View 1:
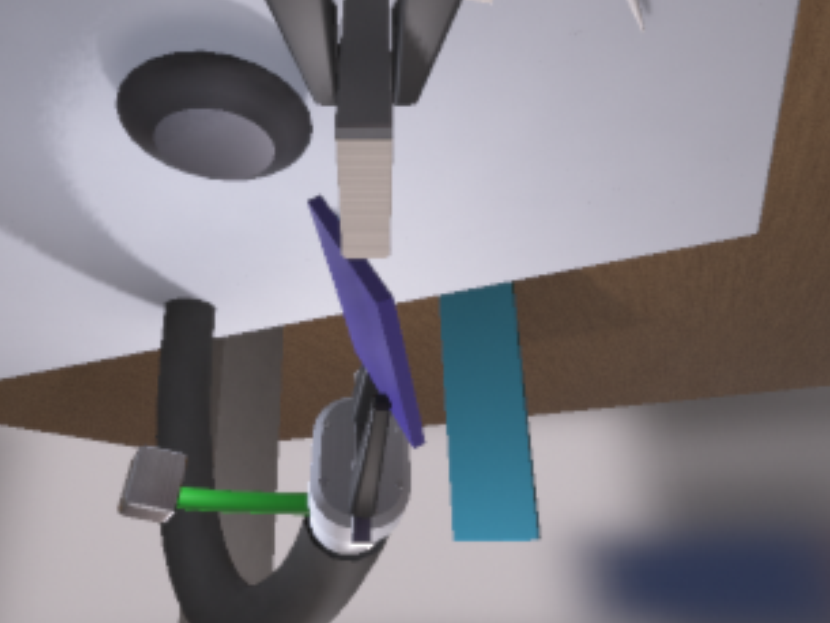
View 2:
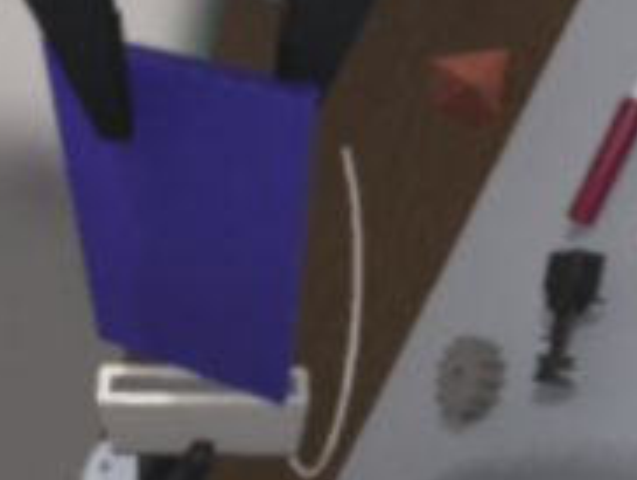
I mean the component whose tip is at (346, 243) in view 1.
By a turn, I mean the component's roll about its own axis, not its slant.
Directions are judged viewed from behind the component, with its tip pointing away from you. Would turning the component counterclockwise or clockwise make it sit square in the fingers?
counterclockwise
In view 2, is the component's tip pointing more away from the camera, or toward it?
away
